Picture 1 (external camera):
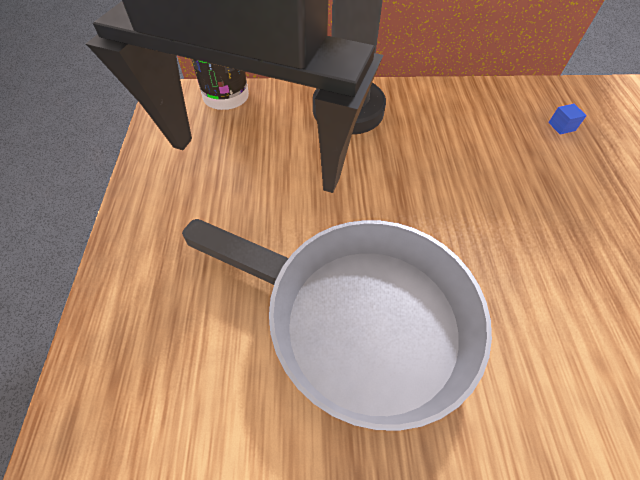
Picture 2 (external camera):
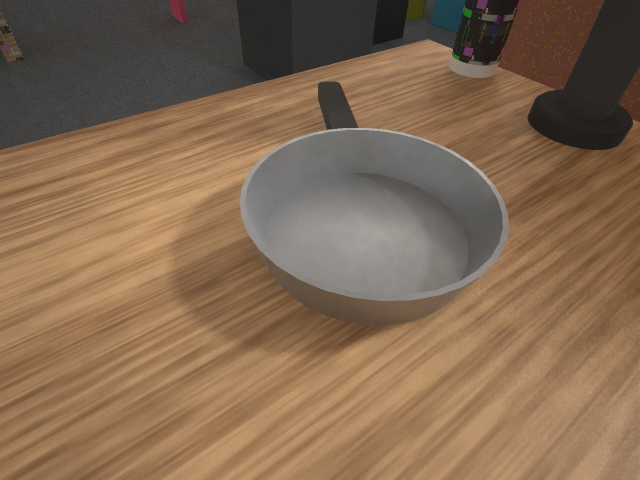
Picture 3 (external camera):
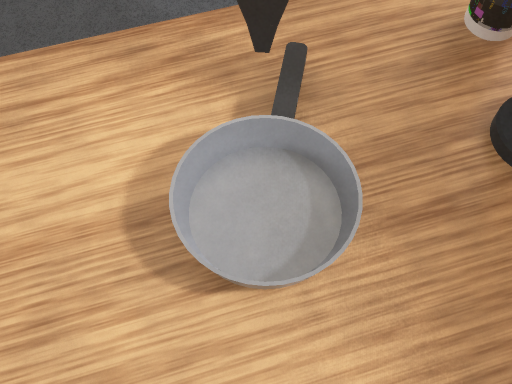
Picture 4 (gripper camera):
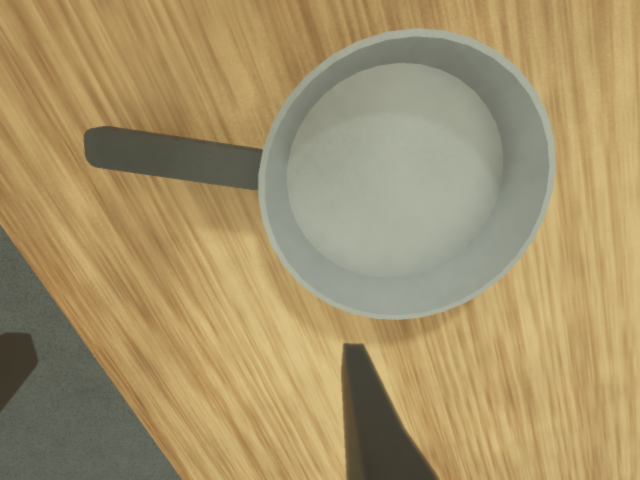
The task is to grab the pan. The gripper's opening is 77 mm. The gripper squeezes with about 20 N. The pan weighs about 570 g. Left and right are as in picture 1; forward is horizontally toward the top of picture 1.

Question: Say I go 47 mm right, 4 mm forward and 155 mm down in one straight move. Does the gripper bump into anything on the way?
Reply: Yes.
